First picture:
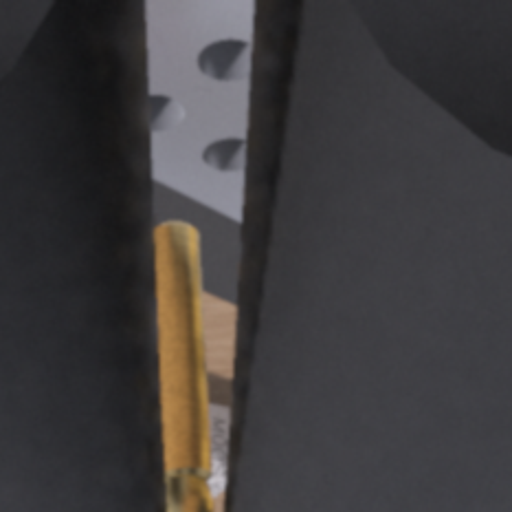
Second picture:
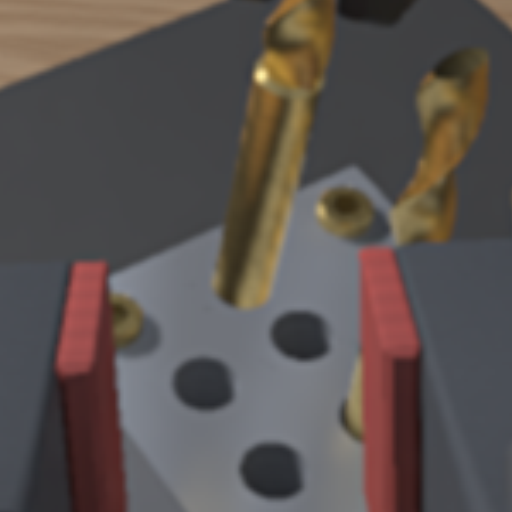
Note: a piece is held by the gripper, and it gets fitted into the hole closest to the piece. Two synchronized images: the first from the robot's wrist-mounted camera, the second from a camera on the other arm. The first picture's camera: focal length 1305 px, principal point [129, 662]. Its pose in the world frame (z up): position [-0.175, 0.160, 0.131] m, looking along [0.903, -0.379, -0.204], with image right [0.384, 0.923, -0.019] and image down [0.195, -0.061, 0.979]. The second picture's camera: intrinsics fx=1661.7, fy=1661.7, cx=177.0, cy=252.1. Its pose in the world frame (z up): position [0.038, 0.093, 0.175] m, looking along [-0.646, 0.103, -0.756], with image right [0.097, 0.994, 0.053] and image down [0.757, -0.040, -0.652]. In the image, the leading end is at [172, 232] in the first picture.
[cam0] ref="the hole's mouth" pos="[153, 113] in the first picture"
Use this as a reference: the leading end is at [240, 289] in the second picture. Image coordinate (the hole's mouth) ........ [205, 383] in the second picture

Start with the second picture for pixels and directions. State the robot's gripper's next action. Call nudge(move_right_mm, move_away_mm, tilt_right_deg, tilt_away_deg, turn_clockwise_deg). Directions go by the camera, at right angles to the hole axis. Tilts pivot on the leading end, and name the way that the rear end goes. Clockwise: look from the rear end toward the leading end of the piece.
nudge(-2.3, -0.3, -3, 0, 0)
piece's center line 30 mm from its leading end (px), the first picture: [187, 502]
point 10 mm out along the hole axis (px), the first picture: [152, 196]
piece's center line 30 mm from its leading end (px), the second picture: [295, 48]
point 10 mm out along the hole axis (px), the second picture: [212, 320]
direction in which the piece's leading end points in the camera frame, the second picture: [-0.11, 0.64, 0.76]
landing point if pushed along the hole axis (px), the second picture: [228, 384]
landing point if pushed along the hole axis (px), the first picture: [174, 109]
